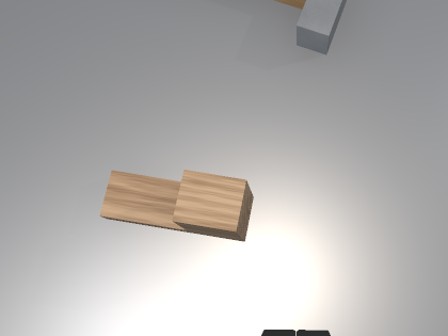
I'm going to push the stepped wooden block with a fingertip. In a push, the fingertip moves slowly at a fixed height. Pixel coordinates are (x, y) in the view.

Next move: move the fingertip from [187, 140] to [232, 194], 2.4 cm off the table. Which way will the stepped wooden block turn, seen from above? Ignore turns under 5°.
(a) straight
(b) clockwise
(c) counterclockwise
b
